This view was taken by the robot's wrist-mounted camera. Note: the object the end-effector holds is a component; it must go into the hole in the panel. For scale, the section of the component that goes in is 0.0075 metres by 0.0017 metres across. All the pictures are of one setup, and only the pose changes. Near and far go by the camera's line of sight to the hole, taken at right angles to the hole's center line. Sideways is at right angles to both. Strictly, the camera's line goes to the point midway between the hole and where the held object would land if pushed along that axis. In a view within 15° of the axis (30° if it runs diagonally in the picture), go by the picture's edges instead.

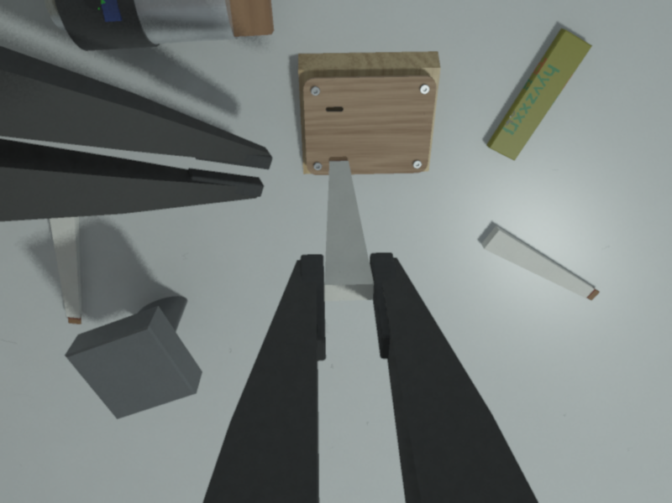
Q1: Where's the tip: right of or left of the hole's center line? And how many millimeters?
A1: 0.0 mm

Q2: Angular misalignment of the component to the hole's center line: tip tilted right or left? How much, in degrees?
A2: 0 deg

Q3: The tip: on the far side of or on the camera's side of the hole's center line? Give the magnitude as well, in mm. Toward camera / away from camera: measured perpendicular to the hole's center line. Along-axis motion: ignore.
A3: 0.0 mm

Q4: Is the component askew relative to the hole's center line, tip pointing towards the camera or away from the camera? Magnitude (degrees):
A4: 0 deg

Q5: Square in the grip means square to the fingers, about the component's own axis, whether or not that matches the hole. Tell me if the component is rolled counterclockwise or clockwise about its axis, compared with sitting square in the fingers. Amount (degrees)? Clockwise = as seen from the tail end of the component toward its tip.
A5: 0 deg

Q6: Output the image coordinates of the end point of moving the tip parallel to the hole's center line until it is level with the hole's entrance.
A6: [334, 109]

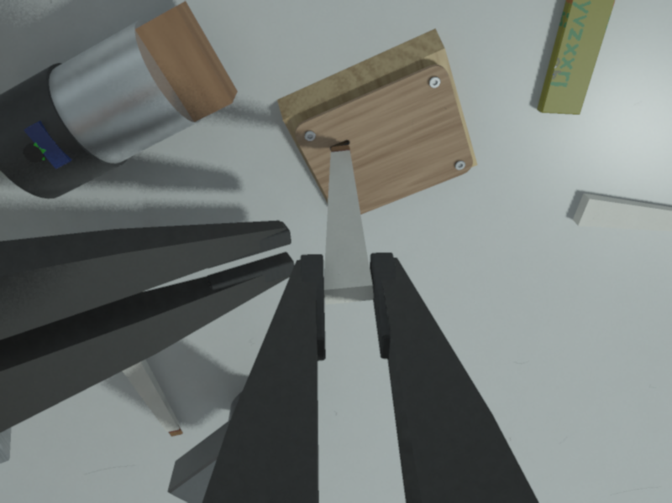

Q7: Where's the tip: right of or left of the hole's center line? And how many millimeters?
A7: 0.0 mm

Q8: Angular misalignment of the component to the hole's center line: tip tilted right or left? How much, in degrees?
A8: Right, 4 deg

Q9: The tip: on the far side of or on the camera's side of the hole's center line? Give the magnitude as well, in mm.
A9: 0.0 mm

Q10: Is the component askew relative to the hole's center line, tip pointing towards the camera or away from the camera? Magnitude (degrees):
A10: Towards, 1 deg

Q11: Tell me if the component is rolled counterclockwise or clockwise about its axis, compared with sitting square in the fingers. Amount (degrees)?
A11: Counterclockwise, 6 deg

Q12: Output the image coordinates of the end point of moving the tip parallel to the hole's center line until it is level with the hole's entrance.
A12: [339, 145]

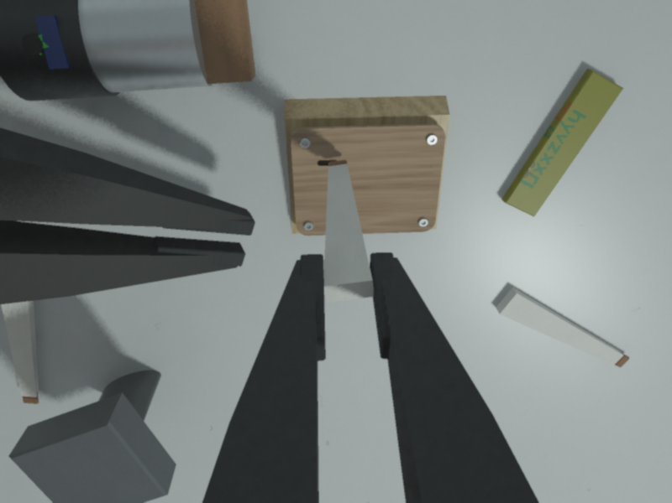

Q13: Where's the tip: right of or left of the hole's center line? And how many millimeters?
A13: Right, 4.1 mm

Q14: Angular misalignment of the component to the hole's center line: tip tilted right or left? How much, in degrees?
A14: Right, 1 deg

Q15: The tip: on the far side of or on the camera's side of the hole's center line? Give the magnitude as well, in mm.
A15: Camera's side, 1.4 mm

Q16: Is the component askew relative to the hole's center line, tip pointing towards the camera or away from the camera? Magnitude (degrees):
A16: Towards, 1 deg

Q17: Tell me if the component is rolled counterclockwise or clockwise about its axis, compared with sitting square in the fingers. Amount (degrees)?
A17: Counterclockwise, 7 deg

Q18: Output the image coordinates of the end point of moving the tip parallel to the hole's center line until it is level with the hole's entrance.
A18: [337, 158]

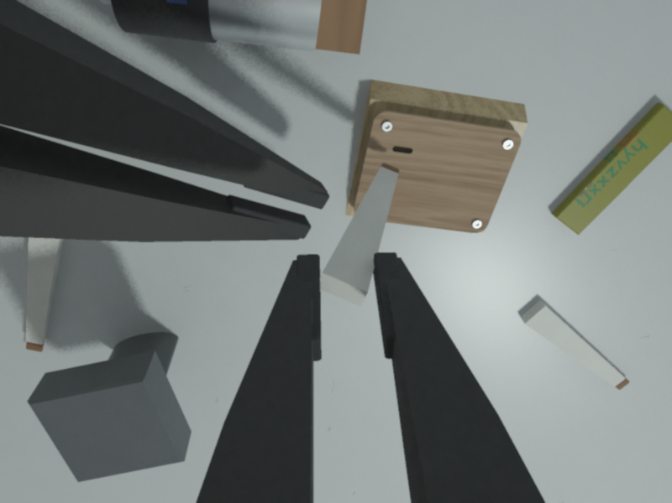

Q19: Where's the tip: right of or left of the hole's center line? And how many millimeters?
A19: Left, 6.5 mm

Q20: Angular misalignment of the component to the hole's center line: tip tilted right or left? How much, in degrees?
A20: Right, 16 deg

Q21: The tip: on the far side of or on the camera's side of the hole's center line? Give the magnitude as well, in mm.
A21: Far side, 1.6 mm

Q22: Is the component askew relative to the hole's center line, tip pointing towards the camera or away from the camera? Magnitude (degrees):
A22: Away, 7 deg

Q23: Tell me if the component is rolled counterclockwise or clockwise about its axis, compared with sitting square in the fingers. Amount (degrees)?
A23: Clockwise, 18 deg

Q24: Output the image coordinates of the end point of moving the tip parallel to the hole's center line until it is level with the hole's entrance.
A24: [388, 158]

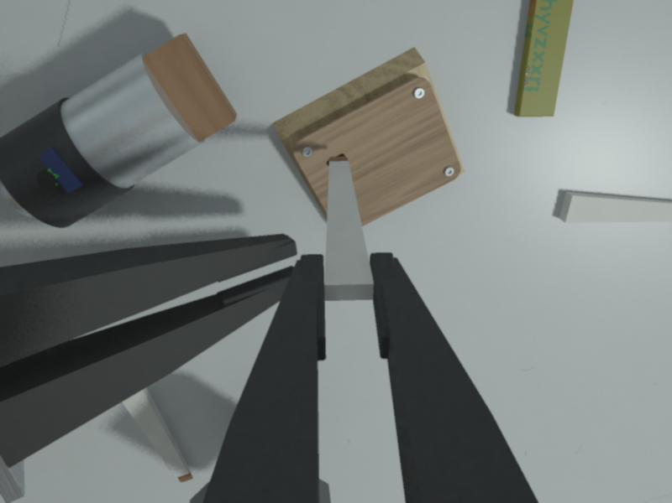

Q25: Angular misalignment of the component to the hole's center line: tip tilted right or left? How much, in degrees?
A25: Right, 9 deg

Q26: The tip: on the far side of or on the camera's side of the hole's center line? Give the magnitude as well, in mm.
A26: Camera's side, 4.3 mm

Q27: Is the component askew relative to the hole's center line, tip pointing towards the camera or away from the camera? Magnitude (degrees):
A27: Towards, 2 deg

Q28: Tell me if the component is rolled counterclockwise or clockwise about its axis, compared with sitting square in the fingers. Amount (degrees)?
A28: 0 deg

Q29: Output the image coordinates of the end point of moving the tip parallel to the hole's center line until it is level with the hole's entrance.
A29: [334, 149]

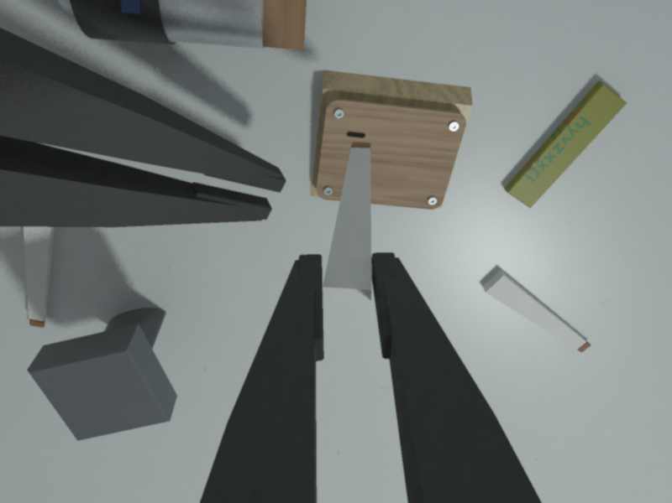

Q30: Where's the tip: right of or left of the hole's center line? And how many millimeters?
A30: Right, 1.7 mm

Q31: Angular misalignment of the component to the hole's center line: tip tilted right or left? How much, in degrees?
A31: Right, 7 deg

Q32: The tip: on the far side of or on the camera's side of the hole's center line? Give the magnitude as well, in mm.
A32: Camera's side, 8.9 mm

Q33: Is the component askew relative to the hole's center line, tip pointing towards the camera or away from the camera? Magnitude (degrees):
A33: Towards, 3 deg

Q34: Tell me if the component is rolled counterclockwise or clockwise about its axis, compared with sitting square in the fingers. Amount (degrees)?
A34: 0 deg

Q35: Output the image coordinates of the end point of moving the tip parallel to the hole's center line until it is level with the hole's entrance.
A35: [357, 115]

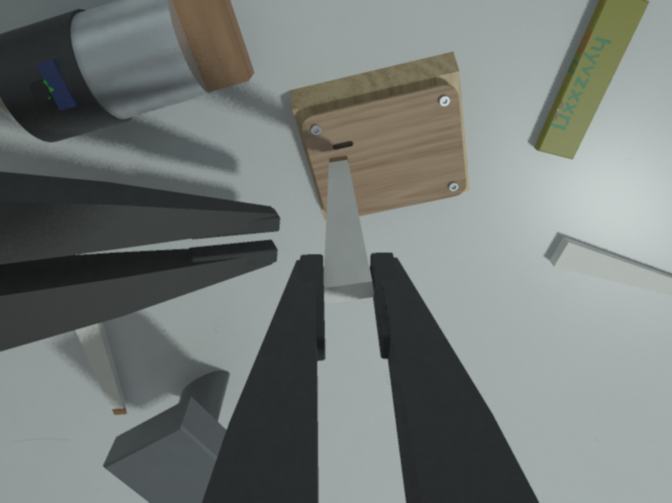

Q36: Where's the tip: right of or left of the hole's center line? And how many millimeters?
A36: Left, 2.2 mm

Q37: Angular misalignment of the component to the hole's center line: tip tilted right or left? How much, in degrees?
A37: 0 deg

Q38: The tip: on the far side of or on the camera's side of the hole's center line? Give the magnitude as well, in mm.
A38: Far side, 2.9 mm

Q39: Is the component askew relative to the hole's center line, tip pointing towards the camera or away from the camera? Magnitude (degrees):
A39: 0 deg

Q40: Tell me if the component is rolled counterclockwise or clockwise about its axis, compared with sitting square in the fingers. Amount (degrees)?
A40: Counterclockwise, 8 deg

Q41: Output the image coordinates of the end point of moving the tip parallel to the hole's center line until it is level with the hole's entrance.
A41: [337, 152]

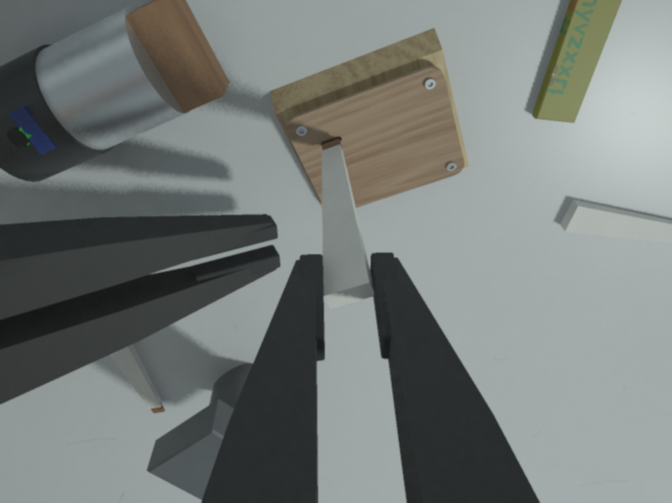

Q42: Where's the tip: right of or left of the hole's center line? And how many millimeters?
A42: Left, 0.1 mm

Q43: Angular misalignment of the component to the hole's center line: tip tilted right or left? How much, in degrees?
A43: 0 deg

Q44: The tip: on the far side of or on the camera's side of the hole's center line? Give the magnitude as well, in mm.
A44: 0.0 mm

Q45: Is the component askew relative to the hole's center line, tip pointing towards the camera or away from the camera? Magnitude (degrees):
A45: 0 deg

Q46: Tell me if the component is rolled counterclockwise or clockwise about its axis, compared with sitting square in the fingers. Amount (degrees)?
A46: Counterclockwise, 20 deg

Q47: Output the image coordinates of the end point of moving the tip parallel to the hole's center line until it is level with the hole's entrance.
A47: [331, 141]
